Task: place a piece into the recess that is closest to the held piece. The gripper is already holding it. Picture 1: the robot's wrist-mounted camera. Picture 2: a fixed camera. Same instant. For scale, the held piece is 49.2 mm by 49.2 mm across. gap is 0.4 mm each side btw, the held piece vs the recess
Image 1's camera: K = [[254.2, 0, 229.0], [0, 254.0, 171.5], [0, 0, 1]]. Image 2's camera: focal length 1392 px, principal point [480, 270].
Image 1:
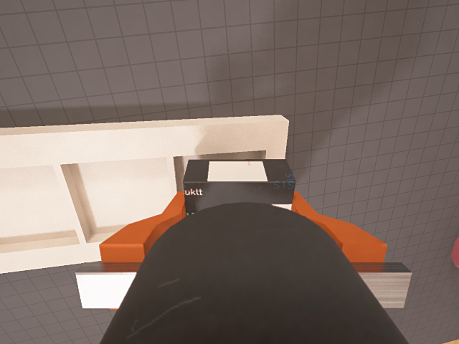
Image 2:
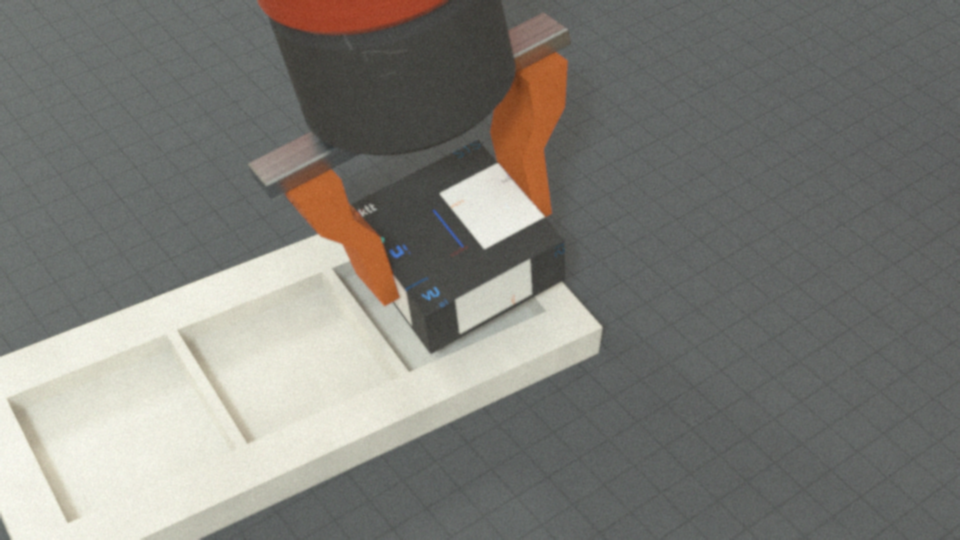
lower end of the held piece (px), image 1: [236, 198]
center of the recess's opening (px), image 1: [221, 193]
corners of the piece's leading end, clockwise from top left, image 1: [188, 159], [286, 158], [276, 230], [194, 231]
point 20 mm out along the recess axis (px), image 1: [227, 214]
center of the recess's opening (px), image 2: [437, 289]
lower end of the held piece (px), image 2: [457, 264]
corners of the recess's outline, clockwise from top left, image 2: [331, 268], [463, 215], [546, 311], [409, 372]
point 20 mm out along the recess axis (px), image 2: [439, 245]
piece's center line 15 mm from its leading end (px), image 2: [453, 235]
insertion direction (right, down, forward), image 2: [-0.04, 0.69, 0.72]
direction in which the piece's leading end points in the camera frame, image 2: [0.06, 0.59, 0.81]
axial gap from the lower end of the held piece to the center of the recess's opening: 7.3 mm
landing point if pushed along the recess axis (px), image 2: [456, 280]
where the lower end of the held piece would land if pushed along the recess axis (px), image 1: [233, 191]
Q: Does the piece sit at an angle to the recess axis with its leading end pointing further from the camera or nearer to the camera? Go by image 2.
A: further
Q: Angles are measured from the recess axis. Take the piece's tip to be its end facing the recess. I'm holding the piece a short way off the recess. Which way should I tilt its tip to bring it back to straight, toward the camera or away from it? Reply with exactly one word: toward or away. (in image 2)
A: toward
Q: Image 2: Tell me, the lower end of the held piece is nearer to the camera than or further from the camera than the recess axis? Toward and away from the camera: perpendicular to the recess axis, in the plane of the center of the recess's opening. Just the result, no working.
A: further
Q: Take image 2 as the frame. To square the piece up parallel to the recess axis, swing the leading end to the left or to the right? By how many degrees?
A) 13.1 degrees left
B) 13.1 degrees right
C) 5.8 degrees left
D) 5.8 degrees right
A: C
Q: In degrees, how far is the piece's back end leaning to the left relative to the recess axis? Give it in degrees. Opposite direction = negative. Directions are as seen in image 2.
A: 5.8
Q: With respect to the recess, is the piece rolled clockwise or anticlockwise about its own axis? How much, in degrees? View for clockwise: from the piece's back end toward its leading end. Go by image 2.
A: 0.0 degrees
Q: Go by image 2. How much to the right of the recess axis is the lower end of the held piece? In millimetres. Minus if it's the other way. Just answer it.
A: 5.9
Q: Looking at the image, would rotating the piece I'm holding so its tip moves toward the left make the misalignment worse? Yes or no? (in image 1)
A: No
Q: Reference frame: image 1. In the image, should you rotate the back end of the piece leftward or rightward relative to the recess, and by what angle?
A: Rightward, 9.8°
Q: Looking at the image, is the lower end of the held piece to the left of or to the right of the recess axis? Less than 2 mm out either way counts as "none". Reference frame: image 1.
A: right
